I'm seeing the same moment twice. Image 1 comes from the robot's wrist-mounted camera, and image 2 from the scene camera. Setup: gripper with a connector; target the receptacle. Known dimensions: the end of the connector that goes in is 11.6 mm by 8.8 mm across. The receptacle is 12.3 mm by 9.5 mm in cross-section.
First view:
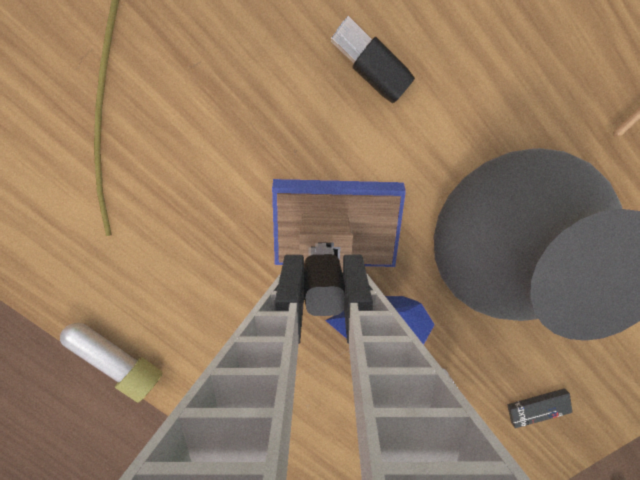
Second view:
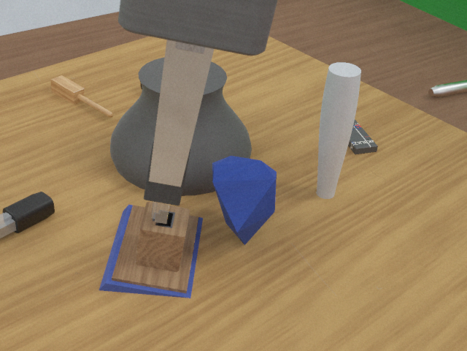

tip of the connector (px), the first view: (320, 253)
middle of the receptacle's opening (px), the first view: (325, 255)
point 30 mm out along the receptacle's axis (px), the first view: (327, 288)
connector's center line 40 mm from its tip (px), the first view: (325, 299)
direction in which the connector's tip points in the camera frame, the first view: [-0.05, -0.39, 0.92]
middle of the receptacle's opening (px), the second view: (165, 218)
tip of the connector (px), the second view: (161, 217)
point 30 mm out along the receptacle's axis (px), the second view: (172, 175)
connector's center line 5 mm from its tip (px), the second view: (162, 209)
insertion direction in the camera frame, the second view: [-0.18, 0.81, 0.56]
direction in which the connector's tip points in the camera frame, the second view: [-0.15, 0.83, 0.54]
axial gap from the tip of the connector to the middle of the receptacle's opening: 2.7 mm
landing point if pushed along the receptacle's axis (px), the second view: (160, 220)
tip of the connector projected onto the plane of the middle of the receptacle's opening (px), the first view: (320, 251)

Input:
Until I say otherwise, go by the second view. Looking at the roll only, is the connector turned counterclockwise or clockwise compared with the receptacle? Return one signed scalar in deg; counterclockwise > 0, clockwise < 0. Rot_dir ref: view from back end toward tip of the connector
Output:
2

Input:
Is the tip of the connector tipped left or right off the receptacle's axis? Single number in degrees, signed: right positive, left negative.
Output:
2

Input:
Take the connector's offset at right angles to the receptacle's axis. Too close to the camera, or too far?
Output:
Too close.

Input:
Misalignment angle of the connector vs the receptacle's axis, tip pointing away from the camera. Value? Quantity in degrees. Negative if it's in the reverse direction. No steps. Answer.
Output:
-2

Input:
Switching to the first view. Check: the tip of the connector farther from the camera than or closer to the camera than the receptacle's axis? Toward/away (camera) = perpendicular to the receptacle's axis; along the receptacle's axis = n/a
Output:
closer

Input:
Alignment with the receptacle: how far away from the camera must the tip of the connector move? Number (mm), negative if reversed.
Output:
2.4
